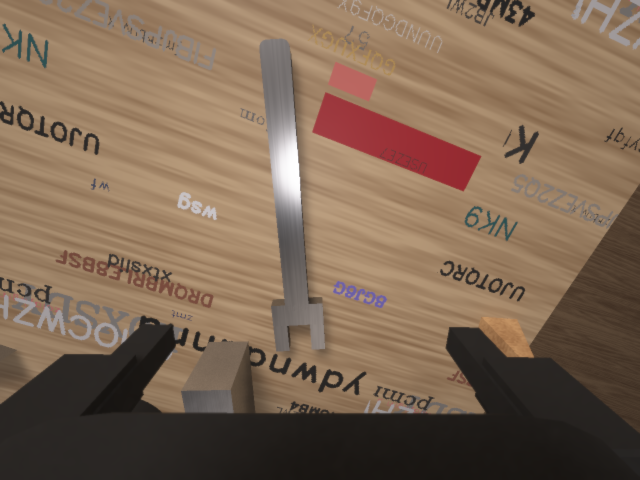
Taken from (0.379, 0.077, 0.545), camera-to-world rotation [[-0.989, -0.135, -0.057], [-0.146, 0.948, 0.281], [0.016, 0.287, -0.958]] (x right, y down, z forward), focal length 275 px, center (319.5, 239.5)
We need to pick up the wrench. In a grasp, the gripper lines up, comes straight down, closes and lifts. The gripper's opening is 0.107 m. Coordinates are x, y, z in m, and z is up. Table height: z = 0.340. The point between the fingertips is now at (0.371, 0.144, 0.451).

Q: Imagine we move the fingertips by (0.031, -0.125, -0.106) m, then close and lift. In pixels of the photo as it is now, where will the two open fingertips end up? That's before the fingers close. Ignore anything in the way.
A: (207, 54) and (376, 59)

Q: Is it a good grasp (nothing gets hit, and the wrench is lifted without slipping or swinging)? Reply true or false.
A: false
